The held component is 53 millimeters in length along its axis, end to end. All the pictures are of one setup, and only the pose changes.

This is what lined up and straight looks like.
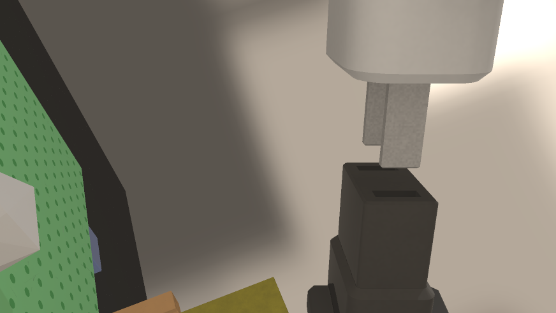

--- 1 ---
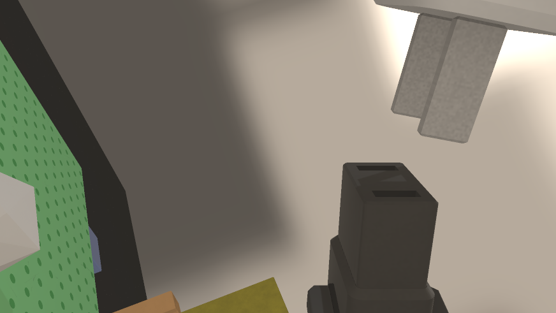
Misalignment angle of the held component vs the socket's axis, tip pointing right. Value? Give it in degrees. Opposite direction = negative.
-10
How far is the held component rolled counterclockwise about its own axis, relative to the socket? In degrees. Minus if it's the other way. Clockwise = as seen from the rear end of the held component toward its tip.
0
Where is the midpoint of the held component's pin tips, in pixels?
(424,126)
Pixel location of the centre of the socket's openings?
(386,180)

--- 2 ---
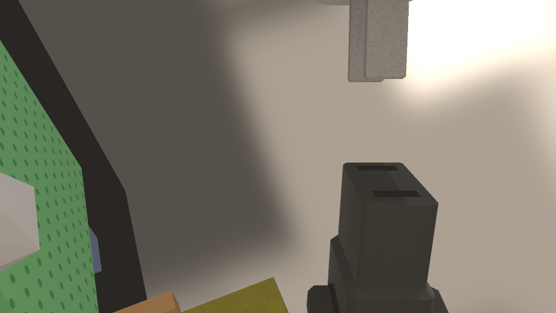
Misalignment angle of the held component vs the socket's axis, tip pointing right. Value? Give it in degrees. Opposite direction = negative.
+3
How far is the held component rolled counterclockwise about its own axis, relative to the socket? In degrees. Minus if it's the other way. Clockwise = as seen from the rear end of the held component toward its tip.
0
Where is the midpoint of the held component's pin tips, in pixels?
(374,80)
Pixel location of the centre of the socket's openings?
(386,180)

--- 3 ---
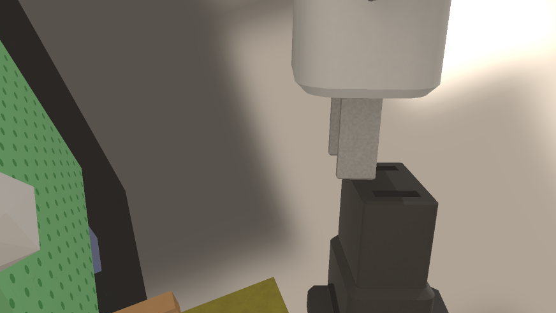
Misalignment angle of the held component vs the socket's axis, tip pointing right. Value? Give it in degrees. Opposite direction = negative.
0
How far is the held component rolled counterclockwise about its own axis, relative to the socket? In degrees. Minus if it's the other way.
-3
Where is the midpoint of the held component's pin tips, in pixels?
(349,166)
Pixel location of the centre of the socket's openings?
(386,180)

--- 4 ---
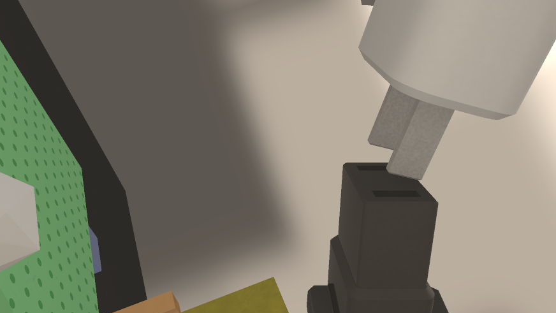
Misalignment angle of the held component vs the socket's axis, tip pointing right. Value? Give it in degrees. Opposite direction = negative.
-16
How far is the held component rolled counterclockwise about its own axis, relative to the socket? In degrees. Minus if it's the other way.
+3
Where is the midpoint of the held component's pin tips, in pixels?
(391,160)
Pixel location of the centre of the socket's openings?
(386,180)
